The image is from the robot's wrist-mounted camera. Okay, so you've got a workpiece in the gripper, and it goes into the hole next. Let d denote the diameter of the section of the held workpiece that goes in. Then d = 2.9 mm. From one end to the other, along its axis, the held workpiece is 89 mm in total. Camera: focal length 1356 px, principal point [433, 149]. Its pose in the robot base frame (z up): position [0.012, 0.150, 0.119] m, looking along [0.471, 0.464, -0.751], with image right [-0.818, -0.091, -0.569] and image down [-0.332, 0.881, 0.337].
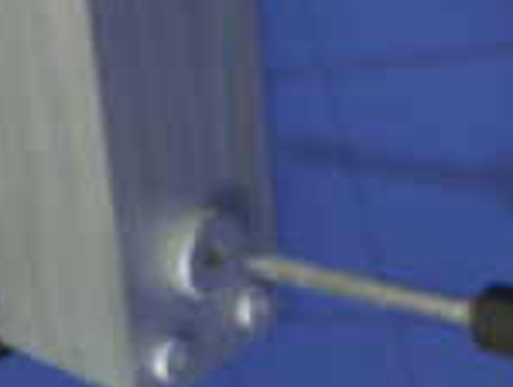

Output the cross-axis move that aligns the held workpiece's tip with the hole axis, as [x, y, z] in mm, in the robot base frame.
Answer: [-0.4, 2.7, -2.7]

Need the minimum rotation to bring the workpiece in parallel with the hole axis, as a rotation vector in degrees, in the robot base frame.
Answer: [0, 0, -6]

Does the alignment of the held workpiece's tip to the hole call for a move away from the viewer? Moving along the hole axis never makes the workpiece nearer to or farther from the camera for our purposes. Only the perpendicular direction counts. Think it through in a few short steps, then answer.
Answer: Tip at [245, 261], hole at [215, 256]
Gap along the axis ≈ 7.5 mm
Pushed straight in, it lands at [198, 245]
Its miss has a component of 20.3 px toward the viewer
Scale that way ≈ 5.38 px/mm
Offset = 20.3 / 5.38 = 3.8 mm
Answer: Yes

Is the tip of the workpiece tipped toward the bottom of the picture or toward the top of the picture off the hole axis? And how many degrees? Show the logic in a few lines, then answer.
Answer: Tip at [245, 261]
30 mm back along its center line: [459, 310]
If it were straight, that would be at [460, 334]
The difference has a component of 22.8 px toward the top of the picture
At about 9.71 px/mm, that's 22.8 / 9.71 = 2.3 mm
Its rear end leans asin(2.3 / 30) = 4° that way, so its tip points toward the bottom of the picture
Answer: Down, 4°

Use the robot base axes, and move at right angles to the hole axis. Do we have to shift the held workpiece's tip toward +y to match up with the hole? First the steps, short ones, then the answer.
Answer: Move toward the bottom of the picture ≈ 0.6 mm, along [-0.11, 0.80, 0.59]
Move away from the viewer ≈ 3.8 mm, along [-0.08, 0.59, -0.81]
y: 0.6 × 0.8 + 3.8 × 0.59 = 2.7 mm
Answer: Yes

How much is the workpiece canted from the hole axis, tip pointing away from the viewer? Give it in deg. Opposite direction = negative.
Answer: 3

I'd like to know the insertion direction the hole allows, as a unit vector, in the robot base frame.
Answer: [0.99, 0.13, 0.00]

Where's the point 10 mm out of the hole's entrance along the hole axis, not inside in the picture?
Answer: [278, 278]

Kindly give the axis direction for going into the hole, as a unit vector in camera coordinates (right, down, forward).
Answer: [-0.82, -0.21, 0.53]

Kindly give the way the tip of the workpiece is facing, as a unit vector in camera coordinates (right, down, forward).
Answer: [-0.82, -0.12, 0.56]

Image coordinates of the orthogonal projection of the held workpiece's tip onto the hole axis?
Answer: [262, 272]
